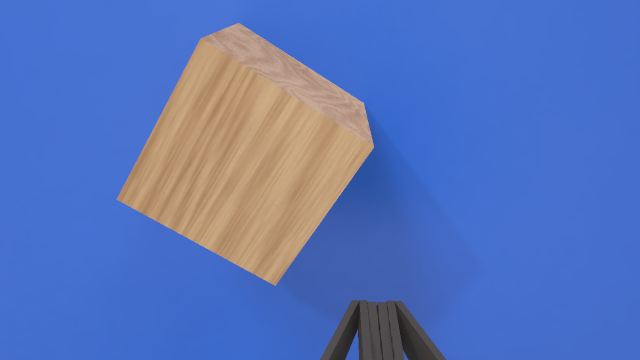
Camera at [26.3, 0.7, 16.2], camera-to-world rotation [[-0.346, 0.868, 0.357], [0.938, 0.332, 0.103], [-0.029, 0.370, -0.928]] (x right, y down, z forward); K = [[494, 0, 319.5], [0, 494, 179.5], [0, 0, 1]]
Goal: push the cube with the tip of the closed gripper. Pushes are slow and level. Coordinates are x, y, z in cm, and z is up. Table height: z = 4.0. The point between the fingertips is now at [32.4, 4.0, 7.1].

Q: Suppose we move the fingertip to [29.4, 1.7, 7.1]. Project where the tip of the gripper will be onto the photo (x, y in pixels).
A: [327, 162]

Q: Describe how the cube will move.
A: It slides, and turns counterclockwise by about 25° (seen from above).
